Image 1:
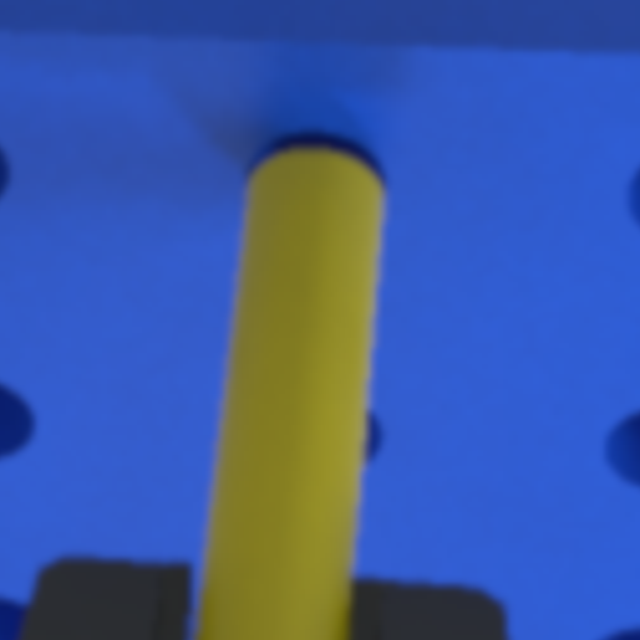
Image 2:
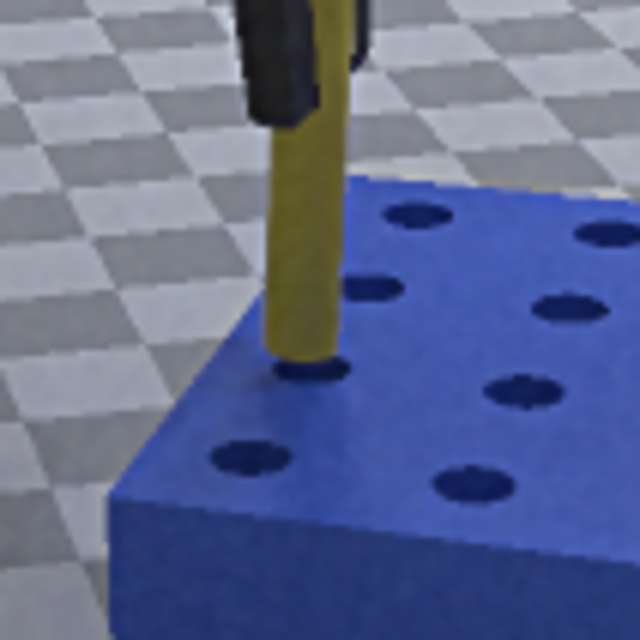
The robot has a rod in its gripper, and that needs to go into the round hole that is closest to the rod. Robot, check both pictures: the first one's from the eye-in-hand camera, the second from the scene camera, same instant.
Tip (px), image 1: [315, 196]
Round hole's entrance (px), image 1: [316, 182]
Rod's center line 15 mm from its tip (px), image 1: [293, 412]
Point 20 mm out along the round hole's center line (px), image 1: [293, 454]
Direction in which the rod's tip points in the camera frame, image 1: [0.09, -0.74, 0.66]
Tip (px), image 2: [300, 344]
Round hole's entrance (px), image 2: [312, 368]
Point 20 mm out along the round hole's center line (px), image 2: [307, 175]
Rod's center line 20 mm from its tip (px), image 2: [308, 154]
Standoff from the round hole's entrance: 2 mm
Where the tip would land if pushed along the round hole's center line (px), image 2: [301, 366]
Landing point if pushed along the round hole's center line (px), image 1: [317, 167]
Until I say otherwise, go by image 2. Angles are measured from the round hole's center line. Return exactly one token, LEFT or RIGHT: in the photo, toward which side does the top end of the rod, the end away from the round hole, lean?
RIGHT
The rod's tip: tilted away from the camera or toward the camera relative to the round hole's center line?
Away
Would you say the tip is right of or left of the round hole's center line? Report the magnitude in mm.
1 mm left
